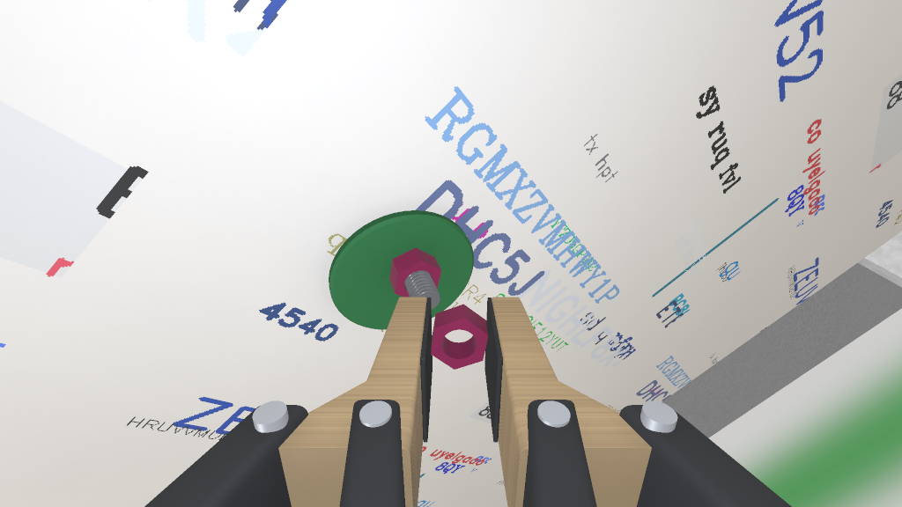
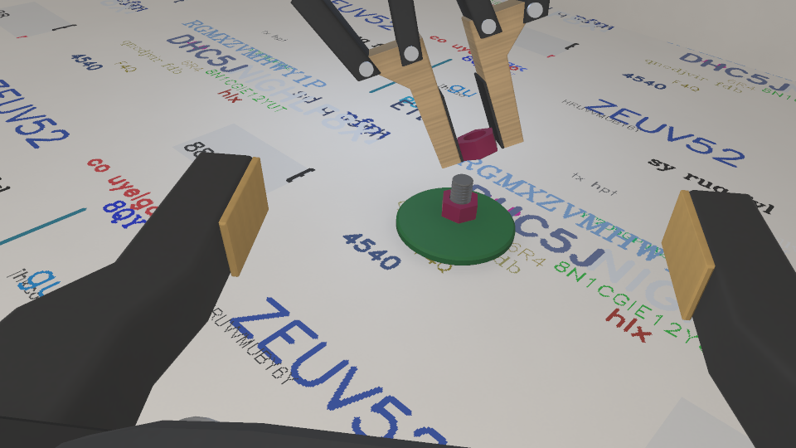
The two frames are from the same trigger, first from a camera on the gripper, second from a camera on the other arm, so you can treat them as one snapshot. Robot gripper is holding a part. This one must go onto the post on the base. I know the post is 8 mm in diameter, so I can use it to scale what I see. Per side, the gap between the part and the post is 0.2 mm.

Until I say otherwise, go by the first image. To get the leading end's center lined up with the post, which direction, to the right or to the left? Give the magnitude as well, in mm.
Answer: left, 4.5 mm

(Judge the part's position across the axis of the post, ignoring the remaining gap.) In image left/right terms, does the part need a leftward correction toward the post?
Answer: Yes

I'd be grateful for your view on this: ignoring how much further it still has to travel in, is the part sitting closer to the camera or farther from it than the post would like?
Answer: farther

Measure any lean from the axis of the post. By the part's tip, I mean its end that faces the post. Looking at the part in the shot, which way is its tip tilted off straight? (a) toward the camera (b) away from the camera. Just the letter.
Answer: b
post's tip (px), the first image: [427, 301]
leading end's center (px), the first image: [458, 328]
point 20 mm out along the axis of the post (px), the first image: [453, 360]
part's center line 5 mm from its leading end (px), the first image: [459, 340]
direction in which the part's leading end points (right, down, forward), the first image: [0.00, -0.38, 0.92]
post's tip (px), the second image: [462, 179]
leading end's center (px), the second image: [479, 153]
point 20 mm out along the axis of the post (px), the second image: [469, 131]
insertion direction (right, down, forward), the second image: [-0.05, 0.79, 0.61]
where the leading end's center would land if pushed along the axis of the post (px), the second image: [475, 179]
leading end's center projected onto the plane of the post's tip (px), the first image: [443, 298]

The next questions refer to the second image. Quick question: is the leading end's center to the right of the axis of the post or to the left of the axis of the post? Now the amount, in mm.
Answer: right, 4.7 mm

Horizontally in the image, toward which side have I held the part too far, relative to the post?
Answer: The right.

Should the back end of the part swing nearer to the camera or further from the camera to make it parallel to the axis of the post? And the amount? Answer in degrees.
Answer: nearer, 11°

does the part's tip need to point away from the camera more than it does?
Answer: yes

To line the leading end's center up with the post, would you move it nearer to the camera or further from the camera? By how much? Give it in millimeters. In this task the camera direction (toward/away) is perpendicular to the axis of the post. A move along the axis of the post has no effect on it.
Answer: nearer, 0.9 mm
